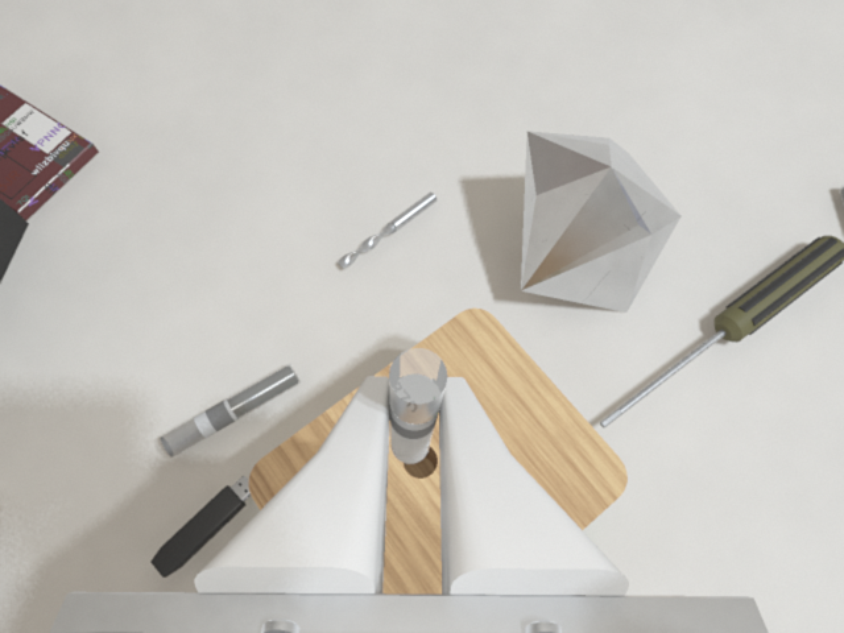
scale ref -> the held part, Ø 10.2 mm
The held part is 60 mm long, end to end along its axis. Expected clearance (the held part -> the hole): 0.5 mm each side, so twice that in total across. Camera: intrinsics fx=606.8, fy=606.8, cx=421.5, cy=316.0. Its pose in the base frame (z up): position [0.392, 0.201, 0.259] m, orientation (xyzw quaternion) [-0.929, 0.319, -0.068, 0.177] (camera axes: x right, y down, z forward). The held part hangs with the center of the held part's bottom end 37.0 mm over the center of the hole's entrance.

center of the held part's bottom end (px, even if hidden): (409, 444)
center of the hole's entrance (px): (420, 460)
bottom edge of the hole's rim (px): (420, 478)
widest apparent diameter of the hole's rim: 35 px
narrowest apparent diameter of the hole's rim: 34 px
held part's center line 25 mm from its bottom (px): (412, 422)
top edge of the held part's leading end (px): (410, 427)
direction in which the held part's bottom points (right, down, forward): [-0.04, 0.40, 0.92]
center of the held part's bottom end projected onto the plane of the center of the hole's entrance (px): (410, 465)
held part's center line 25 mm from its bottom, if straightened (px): (409, 425)

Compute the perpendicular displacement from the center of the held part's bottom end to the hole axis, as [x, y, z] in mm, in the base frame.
[3.4, -0.9, 0.0]

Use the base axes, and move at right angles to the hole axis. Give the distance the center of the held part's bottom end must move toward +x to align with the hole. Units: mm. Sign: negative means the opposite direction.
3.4

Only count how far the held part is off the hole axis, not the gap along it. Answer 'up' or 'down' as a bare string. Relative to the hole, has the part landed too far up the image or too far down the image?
down

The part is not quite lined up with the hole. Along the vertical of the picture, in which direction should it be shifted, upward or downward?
Upward

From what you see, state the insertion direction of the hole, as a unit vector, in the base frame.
[0.00, 0.00, -1.00]

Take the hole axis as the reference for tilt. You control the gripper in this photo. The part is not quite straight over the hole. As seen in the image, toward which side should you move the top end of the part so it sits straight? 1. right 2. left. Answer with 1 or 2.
2

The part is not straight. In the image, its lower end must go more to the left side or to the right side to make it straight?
right

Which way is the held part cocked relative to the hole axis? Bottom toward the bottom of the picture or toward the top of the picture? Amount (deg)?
down, 1 degree
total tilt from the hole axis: 2 degrees
